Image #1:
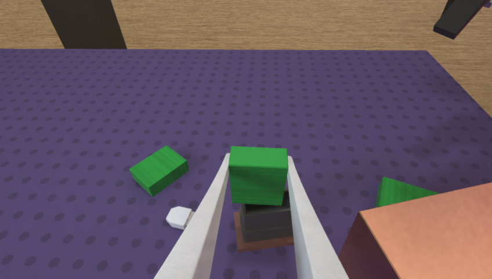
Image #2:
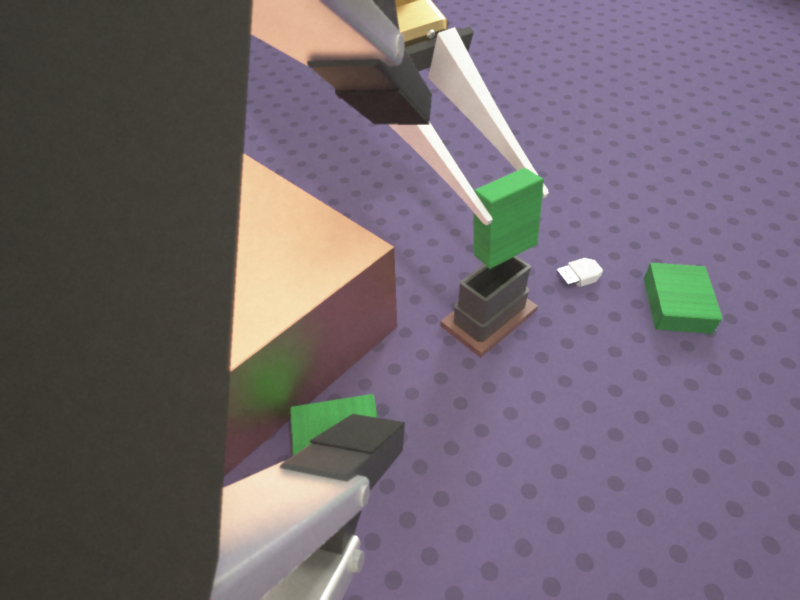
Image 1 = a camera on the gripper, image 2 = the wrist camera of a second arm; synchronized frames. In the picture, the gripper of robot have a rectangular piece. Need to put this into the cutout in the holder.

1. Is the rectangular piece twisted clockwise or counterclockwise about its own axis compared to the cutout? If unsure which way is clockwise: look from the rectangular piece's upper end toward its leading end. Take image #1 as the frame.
Clockwise
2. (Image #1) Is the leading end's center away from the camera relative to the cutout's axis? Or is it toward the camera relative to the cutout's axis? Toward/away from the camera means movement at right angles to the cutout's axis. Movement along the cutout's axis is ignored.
Toward
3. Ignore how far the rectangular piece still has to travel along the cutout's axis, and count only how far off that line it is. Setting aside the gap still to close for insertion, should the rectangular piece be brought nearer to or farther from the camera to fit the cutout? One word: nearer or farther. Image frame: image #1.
farther
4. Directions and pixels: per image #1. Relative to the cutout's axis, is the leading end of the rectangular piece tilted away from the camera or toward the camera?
Away
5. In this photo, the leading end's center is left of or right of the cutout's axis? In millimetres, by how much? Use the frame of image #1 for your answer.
Left, 9 mm
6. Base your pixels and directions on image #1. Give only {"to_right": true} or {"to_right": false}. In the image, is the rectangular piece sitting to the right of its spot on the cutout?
{"to_right": false}
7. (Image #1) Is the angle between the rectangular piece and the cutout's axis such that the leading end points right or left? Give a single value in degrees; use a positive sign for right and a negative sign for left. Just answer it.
-1
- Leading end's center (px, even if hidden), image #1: [257, 195]
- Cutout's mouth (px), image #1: [268, 200]
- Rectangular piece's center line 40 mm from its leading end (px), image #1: [258, 162]
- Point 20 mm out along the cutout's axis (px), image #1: [269, 184]
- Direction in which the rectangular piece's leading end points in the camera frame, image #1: [0.01, 0.66, 0.75]
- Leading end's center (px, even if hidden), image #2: [505, 250]
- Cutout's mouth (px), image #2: [495, 274]
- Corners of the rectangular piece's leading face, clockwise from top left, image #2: [475, 256], [520, 233], [535, 245], [489, 268]
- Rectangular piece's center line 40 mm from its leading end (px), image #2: [508, 192]
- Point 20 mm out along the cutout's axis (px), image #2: [499, 249]
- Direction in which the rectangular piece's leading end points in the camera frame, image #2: [0.09, 0.71, 0.70]
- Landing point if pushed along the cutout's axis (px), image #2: [503, 264]
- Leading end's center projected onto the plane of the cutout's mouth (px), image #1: [257, 204]
